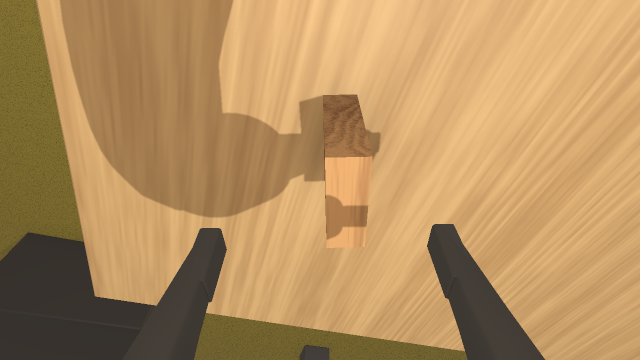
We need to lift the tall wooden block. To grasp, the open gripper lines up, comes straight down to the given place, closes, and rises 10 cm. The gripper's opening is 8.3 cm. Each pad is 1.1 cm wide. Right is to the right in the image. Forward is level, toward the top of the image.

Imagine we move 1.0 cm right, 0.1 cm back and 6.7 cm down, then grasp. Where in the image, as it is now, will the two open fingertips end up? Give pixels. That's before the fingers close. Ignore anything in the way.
(269, 152) and (415, 149)

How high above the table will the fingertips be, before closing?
1.9 cm

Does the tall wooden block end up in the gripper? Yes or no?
Yes

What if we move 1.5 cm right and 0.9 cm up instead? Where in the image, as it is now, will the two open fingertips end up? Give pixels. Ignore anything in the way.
(258, 256) and (474, 252)

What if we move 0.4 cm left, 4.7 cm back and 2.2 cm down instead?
(240, 269) and (393, 266)

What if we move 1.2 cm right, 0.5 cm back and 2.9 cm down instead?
(264, 200) and (436, 197)

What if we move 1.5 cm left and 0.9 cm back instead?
(191, 254) and (388, 251)
